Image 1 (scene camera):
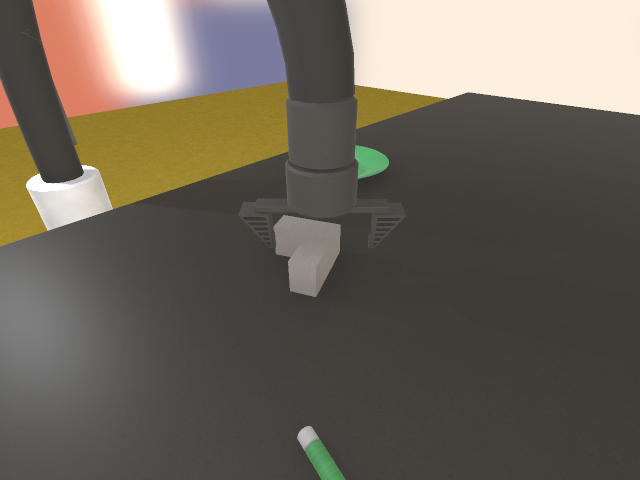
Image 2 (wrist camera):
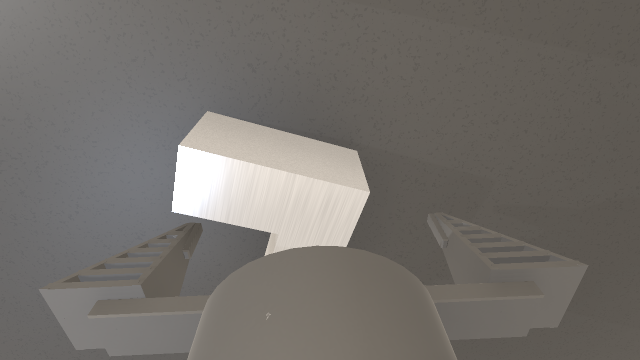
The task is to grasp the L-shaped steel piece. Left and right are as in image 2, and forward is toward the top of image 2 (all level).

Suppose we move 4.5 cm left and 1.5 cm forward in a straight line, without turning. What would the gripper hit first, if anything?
The L-shaped steel piece
